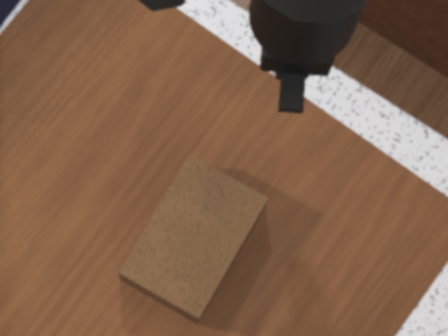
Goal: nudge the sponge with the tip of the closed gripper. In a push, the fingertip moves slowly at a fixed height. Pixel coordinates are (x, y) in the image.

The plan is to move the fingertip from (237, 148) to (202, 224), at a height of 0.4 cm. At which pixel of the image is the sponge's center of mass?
(193, 239)

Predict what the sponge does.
It slides along with almost no turn.
